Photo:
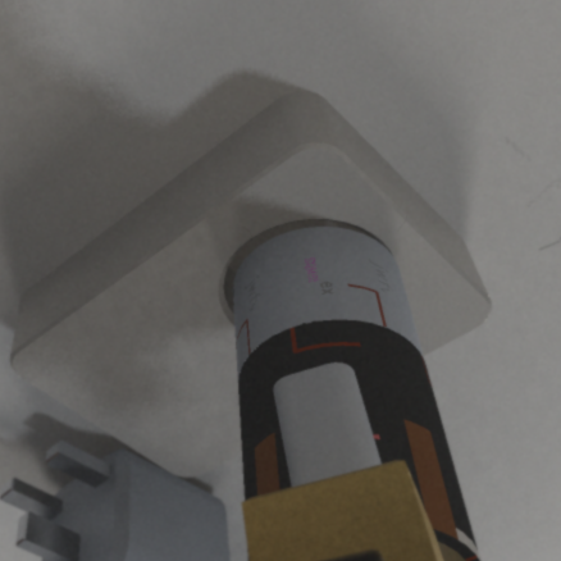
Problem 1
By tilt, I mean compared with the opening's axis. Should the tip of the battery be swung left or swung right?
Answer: It should be swung left.
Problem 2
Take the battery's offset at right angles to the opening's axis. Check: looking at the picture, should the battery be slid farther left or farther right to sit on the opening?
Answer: Farther left
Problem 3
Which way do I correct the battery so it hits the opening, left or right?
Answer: left
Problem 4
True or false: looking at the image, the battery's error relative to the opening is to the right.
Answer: True
